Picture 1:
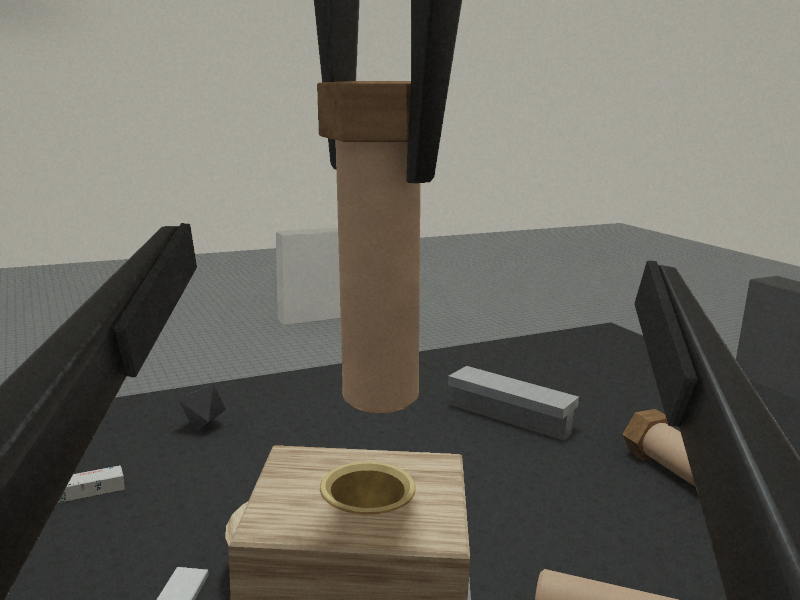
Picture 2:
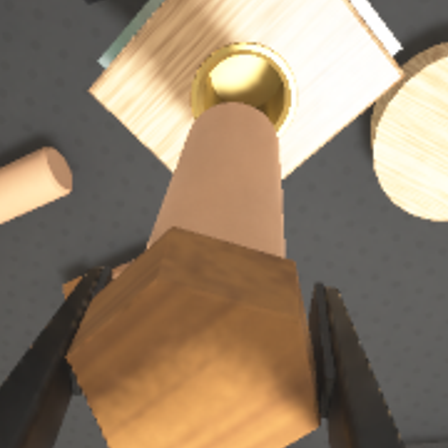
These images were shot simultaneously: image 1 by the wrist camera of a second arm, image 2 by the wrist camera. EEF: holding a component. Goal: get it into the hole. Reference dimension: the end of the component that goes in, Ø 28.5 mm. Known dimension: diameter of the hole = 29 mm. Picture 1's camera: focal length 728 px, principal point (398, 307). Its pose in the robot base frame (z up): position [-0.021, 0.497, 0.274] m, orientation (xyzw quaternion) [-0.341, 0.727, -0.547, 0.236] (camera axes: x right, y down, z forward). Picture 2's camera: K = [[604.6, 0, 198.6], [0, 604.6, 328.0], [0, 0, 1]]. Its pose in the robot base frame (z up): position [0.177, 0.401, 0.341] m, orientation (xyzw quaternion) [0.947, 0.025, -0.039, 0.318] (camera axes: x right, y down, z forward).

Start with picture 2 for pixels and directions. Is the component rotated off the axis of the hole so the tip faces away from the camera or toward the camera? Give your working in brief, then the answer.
If it were straight, the component would be seen about 21° from end-on
It's seen about 18° from end-on
Its rear end leans 21 - 18 = 3° toward the camera, so its tip points away from the camera
=> Away
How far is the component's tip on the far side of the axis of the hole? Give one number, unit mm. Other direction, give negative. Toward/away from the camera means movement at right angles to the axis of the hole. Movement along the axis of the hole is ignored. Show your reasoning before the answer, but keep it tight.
Picture 2: tip at (232, 149), hole at (243, 100)
Picture 1: tip at (380, 398), hole at (367, 484)
Let g be the gap along the axis, d the offset away from picture 2's camera, and s the offset to the right in picture 2
s ≈ -1.7 mm
In picture 2 it looks 14.0 mm out along the axis: 0.28 g + 0.96 d + 0.01 s = 14.0
In picture 1 it looks 31.7 mm out along the axis: 0.86 g + 0.3 d + 0.41 s = 31.7
Solving: g = 36.3 mm, d = 4.0 mm
=> 4.0
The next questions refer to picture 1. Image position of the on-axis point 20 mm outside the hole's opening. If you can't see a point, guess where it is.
(368, 438)
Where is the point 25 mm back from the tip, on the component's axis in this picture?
(380, 336)
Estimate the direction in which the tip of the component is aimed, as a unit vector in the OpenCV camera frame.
[0.00, 0.95, 0.32]
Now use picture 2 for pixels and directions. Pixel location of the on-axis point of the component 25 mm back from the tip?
(227, 179)
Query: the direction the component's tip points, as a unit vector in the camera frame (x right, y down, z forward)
[0.09, -0.56, 0.82]
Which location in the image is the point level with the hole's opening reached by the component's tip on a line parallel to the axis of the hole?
(237, 111)
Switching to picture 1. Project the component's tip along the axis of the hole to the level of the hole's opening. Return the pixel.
(378, 483)
